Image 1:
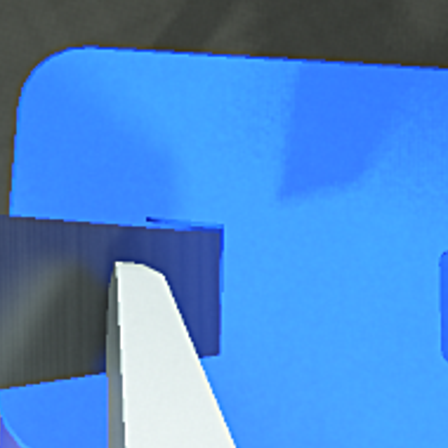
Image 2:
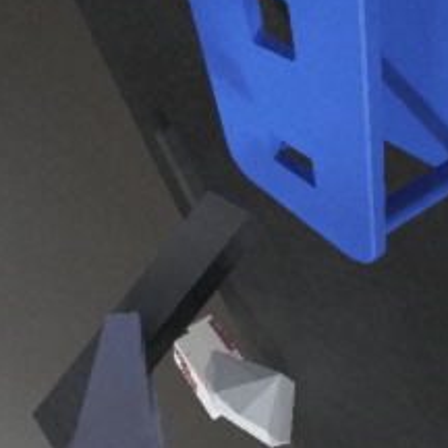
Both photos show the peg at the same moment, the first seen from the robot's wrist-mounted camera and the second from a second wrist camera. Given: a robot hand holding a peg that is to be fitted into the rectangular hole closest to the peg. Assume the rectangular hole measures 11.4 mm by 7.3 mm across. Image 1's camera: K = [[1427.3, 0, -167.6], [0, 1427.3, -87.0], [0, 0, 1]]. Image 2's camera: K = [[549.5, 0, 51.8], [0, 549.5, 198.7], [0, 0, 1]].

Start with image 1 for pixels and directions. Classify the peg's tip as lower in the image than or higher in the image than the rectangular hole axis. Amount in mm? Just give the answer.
lower, 3 mm
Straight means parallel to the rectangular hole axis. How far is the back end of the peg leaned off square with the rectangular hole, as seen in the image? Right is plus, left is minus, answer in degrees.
-19°
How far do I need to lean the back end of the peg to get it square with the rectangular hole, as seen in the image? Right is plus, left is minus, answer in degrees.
19°
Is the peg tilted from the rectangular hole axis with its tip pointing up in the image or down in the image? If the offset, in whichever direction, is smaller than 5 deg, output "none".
up
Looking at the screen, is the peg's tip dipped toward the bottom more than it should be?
No
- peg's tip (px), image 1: [186, 291]
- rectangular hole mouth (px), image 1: [182, 280]
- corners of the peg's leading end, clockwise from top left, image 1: [152, 230], [219, 233], [221, 354], [153, 349]
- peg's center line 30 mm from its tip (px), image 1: [50, 295]
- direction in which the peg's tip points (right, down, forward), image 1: [0.52, 0.21, 0.83]
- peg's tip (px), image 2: [237, 207]
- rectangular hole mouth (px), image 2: [291, 159]
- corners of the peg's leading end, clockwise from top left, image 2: [209, 188], [251, 211], [266, 227], [224, 203]
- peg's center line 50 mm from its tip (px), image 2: [62, 429]
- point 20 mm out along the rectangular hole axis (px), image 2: [197, 218]
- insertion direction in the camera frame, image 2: [0.85, -0.53, 0.03]
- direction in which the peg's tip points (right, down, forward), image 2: [0.61, -0.79, -0.04]
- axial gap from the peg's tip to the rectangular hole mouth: 14 mm
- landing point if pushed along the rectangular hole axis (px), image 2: [302, 166]
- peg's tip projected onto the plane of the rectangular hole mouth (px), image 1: [183, 311]
